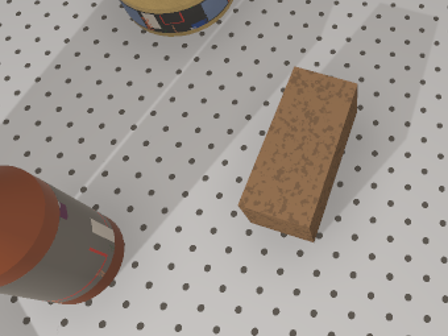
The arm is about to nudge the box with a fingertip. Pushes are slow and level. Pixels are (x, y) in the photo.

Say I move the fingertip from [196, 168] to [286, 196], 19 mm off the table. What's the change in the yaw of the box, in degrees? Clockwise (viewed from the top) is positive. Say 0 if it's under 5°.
-35

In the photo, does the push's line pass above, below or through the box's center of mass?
Below it

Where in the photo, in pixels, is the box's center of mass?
[304, 153]

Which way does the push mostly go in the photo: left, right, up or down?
right
